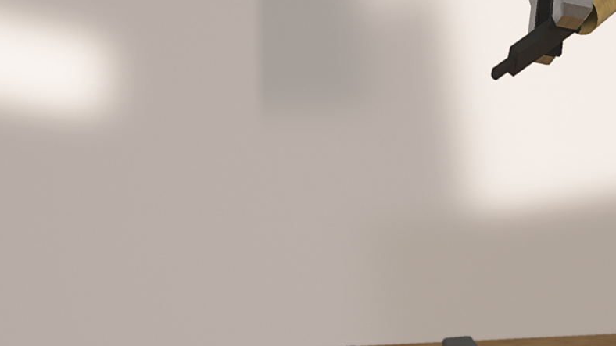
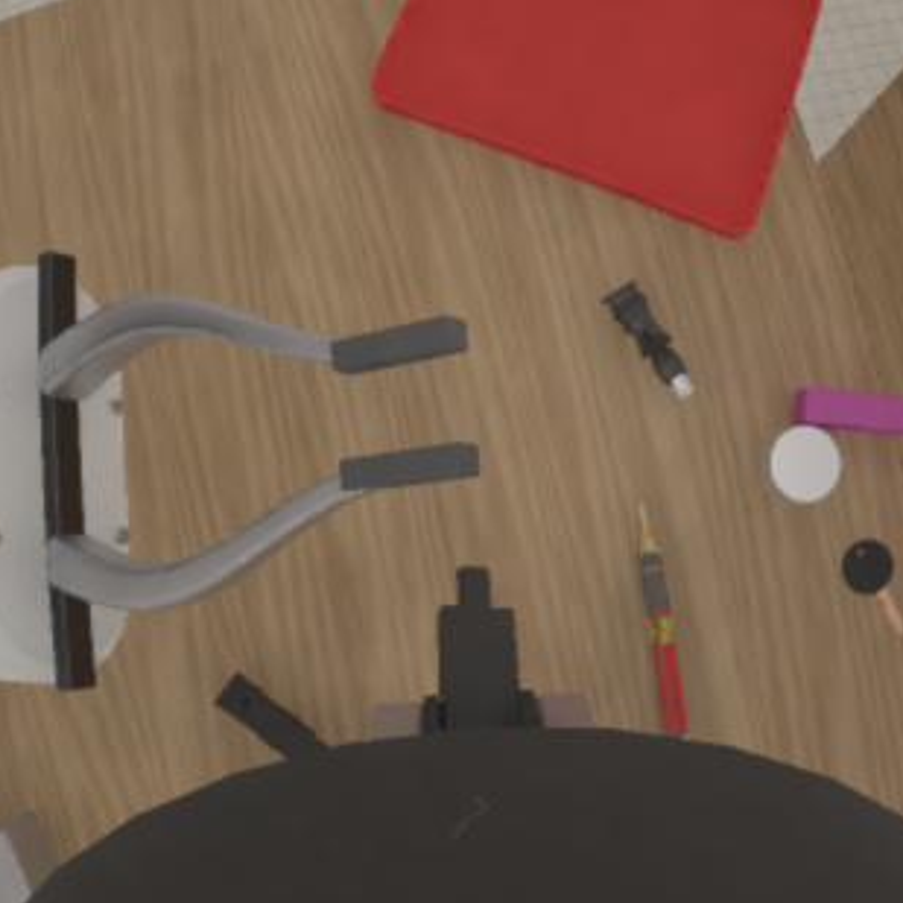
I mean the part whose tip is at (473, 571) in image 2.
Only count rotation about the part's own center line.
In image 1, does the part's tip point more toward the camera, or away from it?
Toward
